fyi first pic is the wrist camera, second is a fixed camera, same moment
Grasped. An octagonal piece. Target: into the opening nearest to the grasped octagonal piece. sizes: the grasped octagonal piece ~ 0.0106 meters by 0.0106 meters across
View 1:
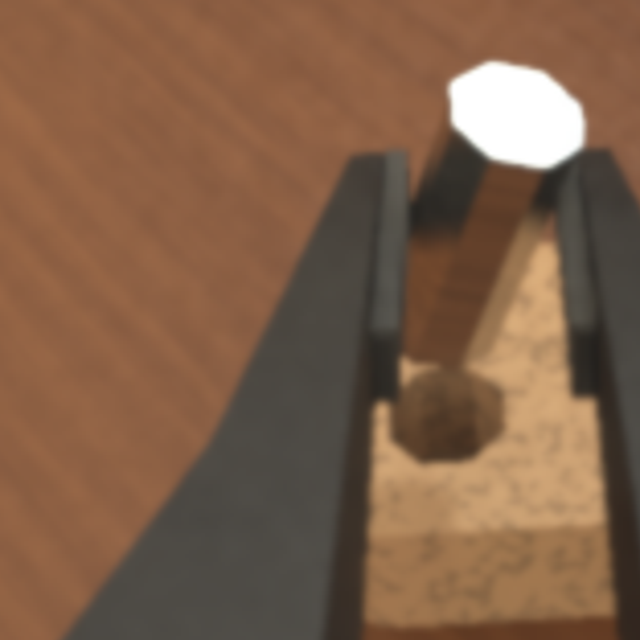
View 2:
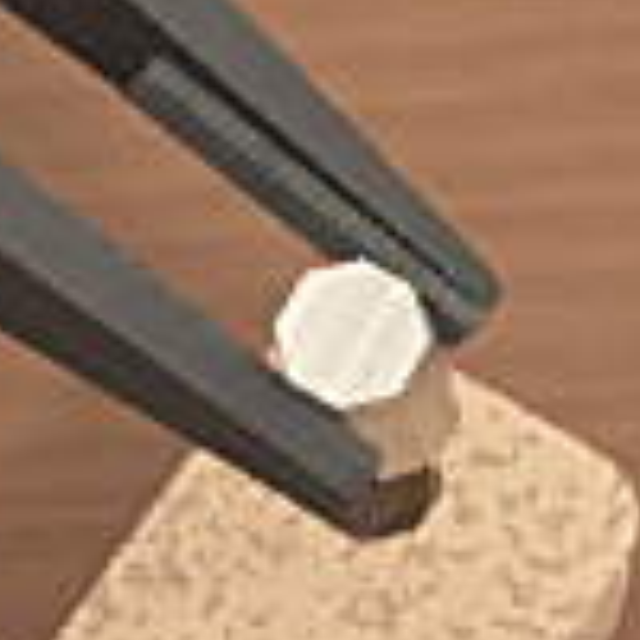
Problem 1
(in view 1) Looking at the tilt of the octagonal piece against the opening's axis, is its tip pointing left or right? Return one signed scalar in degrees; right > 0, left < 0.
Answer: -19
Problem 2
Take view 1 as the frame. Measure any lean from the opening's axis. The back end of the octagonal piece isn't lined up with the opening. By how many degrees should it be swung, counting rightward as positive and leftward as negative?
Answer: -19°
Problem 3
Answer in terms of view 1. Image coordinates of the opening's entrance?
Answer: (445, 414)
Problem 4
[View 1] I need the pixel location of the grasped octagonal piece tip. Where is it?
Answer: (435, 321)
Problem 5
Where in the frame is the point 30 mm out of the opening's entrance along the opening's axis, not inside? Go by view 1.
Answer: (418, 187)
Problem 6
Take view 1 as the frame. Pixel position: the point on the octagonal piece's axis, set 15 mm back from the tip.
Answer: (480, 207)
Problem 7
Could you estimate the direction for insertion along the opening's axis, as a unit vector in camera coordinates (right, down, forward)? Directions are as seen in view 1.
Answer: [0.04, 0.76, 0.65]
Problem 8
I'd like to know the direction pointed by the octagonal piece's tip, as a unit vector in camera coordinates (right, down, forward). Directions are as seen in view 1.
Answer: [-0.29, 0.73, 0.62]
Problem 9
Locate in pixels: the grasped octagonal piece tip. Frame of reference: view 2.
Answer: (389, 408)
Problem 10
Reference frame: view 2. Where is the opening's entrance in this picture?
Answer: (371, 477)
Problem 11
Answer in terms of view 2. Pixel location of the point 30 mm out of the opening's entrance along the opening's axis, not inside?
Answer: (396, 291)
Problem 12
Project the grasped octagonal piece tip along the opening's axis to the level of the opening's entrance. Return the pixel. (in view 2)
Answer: (379, 482)
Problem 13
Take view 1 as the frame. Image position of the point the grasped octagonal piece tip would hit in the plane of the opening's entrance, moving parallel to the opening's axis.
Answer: (445, 408)
